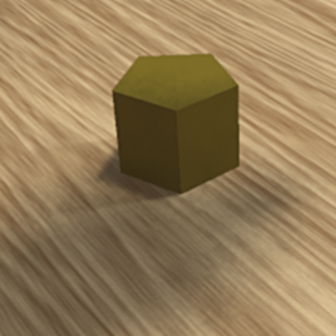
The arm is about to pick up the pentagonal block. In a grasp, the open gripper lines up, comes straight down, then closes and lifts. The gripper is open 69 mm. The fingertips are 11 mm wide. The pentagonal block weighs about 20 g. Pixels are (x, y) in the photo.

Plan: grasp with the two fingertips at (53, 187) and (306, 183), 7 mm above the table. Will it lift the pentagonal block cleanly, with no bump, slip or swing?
No.
